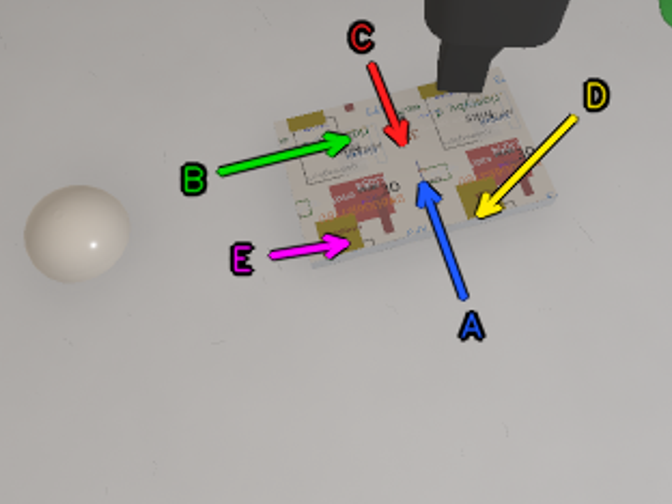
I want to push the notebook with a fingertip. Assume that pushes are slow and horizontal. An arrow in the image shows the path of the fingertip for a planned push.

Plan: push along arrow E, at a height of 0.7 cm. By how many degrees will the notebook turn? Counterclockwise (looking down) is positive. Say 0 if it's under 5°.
12

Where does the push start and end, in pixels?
From (272, 255) to (344, 243)
